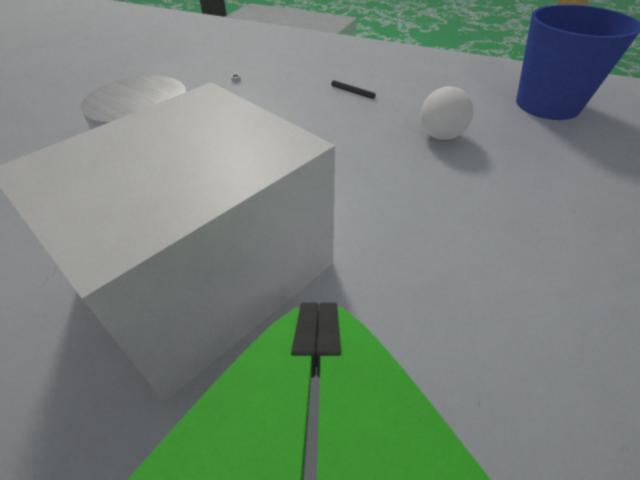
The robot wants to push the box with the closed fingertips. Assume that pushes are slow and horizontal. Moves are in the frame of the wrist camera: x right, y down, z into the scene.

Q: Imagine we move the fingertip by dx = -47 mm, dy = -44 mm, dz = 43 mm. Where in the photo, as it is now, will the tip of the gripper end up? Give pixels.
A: [223, 206]

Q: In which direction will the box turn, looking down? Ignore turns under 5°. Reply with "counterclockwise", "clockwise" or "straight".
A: counterclockwise
